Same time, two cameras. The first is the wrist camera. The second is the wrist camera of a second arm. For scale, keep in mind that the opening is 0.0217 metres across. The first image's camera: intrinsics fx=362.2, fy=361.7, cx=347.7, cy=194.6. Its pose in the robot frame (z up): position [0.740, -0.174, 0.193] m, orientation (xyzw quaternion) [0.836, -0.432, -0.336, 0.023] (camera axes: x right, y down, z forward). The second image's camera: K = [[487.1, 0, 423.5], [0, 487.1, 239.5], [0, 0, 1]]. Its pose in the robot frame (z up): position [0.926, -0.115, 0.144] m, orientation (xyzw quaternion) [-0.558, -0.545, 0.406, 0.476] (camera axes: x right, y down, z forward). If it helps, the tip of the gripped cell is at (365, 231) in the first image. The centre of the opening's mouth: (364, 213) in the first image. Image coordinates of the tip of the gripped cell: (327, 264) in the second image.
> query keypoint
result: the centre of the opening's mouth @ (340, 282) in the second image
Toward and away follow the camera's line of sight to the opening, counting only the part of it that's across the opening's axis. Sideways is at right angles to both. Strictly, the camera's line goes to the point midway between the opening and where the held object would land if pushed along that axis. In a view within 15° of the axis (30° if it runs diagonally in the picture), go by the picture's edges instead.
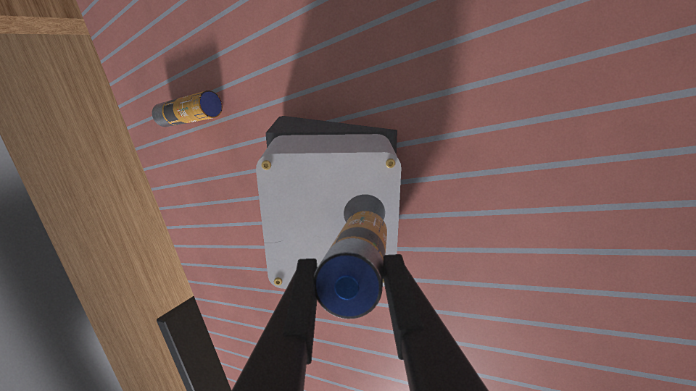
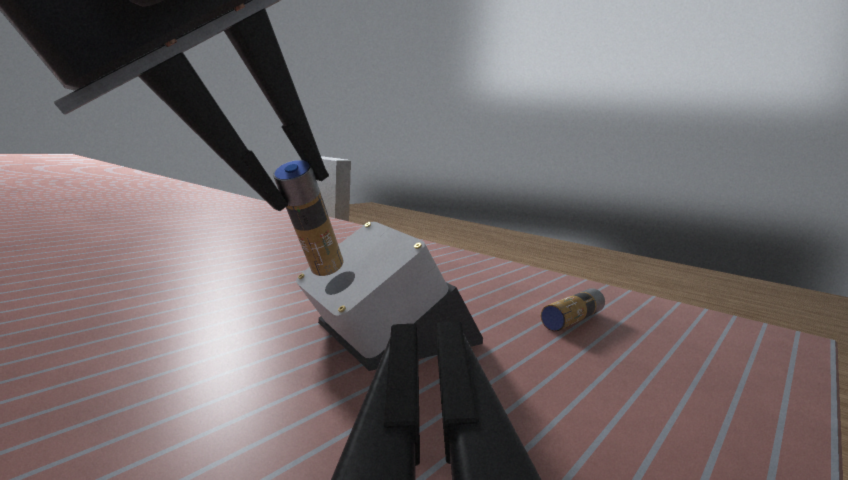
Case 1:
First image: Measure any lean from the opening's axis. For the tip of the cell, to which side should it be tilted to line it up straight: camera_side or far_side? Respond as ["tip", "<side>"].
["tip", "camera_side"]
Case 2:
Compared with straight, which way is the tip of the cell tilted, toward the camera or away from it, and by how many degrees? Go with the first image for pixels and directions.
Away from the camera, 16.2°
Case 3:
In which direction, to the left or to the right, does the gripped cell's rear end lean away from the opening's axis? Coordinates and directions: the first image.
Left
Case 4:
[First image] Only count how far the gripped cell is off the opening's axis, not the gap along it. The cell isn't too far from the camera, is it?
Yes, it is.
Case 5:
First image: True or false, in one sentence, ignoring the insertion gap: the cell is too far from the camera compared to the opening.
True, it is too far from the camera.
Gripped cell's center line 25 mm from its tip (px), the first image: (360, 245)
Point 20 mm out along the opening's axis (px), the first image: (367, 232)
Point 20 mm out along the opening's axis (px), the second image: (323, 259)
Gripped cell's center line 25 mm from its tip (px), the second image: (315, 234)
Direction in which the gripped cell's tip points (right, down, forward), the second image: [0.15, 0.76, 0.63]
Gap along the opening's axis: 14.0 mm
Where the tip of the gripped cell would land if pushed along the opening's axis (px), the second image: (338, 281)
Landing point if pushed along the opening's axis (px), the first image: (363, 219)
